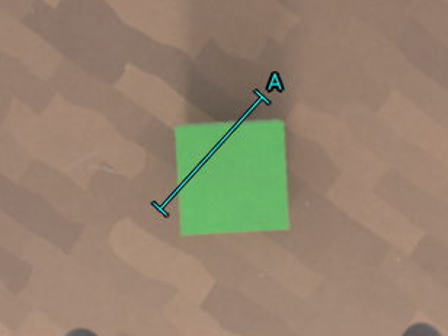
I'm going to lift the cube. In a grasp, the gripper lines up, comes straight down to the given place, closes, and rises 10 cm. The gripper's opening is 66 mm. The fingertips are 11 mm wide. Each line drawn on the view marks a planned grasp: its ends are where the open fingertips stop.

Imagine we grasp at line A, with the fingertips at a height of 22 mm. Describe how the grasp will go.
It slips out as the fingers close.
